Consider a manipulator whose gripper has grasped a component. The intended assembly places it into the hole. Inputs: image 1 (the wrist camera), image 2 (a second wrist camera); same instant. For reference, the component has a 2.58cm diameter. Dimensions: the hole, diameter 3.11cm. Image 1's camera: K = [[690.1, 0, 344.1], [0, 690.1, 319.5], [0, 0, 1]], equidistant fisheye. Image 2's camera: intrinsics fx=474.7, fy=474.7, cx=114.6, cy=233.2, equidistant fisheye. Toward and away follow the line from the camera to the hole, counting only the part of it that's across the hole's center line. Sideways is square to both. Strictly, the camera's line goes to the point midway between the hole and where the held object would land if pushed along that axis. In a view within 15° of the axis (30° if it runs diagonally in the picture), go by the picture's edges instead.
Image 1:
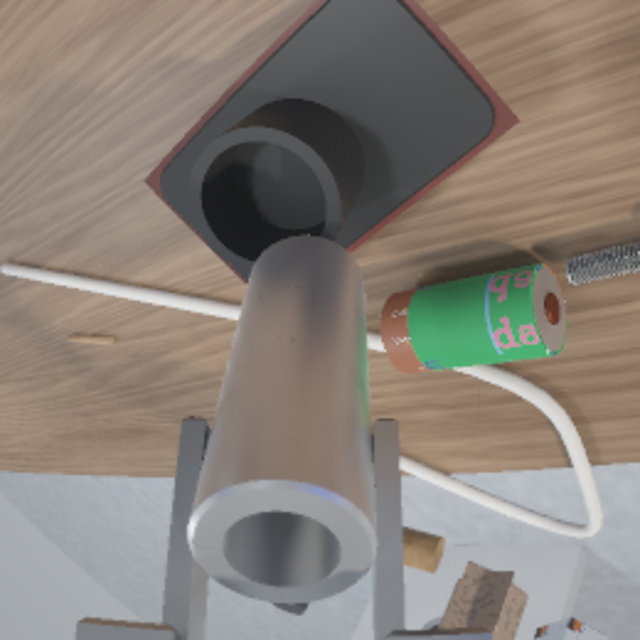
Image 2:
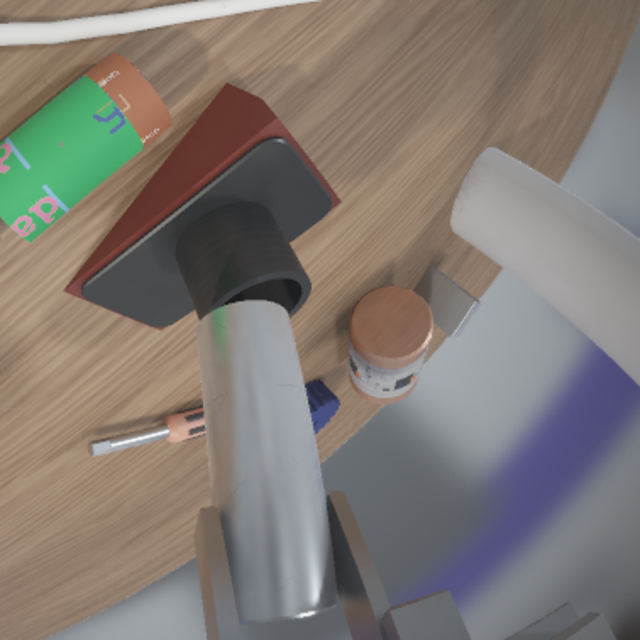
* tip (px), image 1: [306, 288]
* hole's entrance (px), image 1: [262, 204]
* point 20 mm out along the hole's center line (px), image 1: [232, 239]
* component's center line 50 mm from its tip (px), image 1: [292, 434]
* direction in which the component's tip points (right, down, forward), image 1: [0.00, -0.51, 0.86]
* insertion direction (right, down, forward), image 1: [0.21, -0.50, 0.84]
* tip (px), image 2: [242, 327]
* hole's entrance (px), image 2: [258, 309]
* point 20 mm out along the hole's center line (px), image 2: [282, 363]
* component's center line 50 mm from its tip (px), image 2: [269, 511]
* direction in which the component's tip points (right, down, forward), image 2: [0.00, -0.74, 0.68]
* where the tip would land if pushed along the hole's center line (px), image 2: [227, 291]
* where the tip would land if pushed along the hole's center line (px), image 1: [319, 264]
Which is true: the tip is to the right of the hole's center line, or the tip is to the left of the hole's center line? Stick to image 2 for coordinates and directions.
left
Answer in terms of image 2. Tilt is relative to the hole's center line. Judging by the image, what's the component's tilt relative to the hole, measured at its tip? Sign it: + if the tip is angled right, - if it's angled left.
11°
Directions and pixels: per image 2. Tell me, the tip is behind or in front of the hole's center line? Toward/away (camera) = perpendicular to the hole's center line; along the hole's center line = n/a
in front
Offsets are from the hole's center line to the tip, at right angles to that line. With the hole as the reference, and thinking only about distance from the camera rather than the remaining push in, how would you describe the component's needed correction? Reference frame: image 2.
Further from the camera
